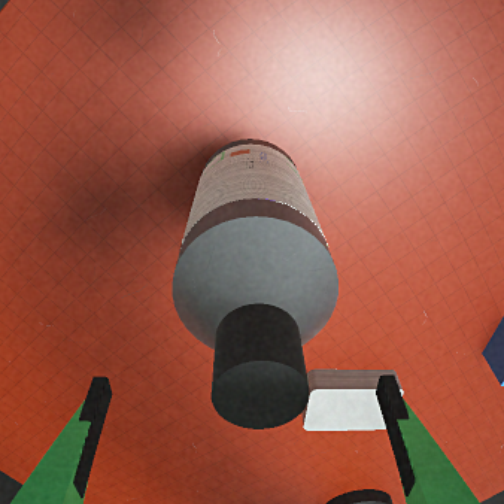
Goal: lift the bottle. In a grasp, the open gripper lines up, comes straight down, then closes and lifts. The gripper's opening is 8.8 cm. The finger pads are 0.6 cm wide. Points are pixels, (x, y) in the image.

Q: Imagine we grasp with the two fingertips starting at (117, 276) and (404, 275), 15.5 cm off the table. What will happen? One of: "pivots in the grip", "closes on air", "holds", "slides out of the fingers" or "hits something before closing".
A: closes on air
